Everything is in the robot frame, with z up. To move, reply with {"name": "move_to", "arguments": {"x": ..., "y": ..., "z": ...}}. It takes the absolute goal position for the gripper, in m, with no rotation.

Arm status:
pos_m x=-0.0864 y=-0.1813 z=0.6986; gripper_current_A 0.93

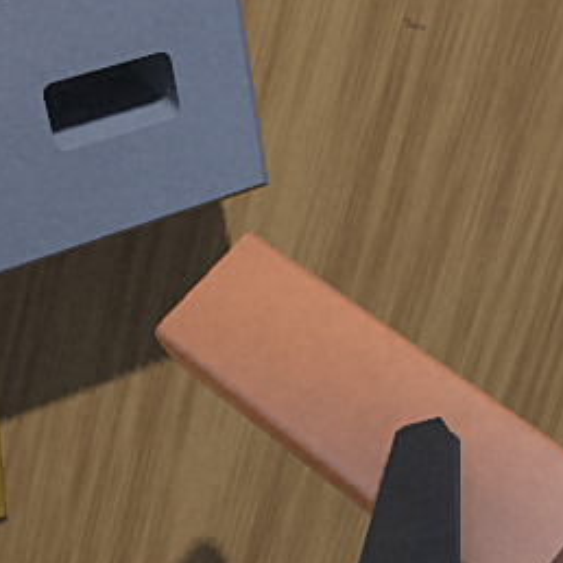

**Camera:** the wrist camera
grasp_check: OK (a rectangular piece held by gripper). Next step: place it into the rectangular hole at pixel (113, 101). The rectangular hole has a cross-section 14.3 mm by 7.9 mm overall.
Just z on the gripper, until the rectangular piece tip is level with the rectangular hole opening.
{"name": "move_to", "arguments": {"x": -0.0864, "y": -0.1813, "z": 0.6751}}
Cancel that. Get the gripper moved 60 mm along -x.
{"name": "move_to", "arguments": {"x": -0.1464, "y": -0.1813, "z": 0.6986}}
